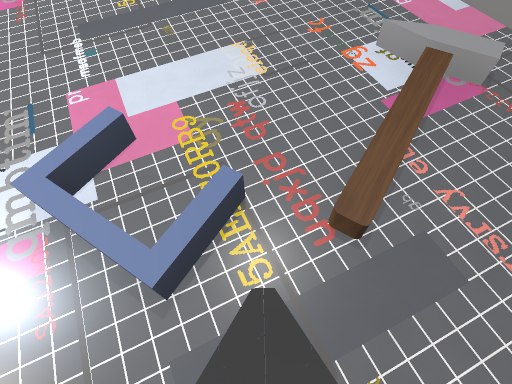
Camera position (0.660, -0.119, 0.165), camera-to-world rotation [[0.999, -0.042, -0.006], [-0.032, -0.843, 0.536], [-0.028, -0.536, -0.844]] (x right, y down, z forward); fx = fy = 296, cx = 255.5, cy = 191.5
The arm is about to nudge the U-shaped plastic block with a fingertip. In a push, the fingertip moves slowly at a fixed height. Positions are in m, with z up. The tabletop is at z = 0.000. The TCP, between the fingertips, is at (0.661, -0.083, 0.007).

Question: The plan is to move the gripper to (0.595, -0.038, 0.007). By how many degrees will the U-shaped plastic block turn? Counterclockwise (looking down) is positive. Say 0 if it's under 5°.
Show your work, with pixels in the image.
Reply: The push goes from (263, 298) to (149, 224).
In the image, it goes mostly left.
The center of mass is at (120, 204). Projected to the push's height, it's at (124, 208).
The push's line passes through the center of mass.
Pushing left, through the center of mass, slides it with almost no turn.
Answer: 0
